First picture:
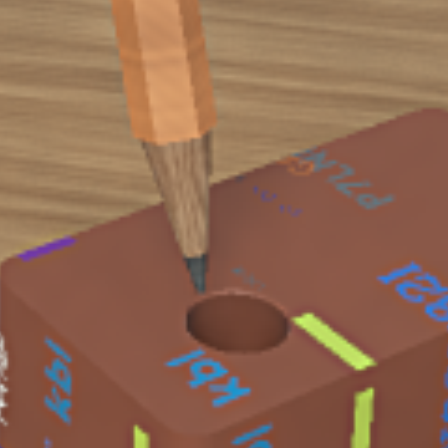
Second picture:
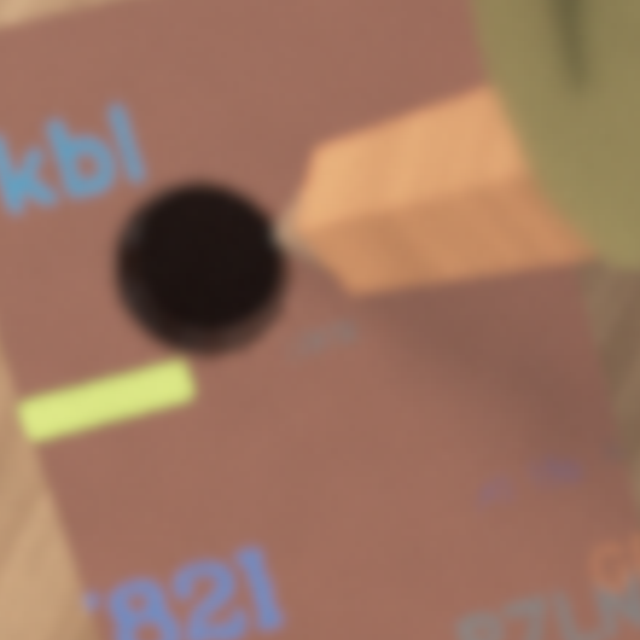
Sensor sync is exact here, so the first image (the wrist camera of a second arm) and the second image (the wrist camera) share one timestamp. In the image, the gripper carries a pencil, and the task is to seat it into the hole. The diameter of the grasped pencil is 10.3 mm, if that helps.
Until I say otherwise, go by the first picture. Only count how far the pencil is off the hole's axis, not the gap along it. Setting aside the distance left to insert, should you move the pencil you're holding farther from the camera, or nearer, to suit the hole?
Nearer
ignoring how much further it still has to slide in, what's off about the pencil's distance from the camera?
it's too far
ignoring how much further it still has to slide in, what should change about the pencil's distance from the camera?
make it closer
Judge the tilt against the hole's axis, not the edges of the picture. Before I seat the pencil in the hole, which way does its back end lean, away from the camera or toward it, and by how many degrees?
Away from the camera, by 12 degrees.
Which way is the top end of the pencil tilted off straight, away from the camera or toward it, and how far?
Away from the camera, 12 degrees
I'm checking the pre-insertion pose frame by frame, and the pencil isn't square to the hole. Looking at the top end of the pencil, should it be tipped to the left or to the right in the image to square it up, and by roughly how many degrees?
To the right, about 11°
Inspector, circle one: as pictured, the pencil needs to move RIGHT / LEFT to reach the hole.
Right
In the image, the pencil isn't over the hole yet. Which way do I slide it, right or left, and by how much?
Right, 4.5 mm
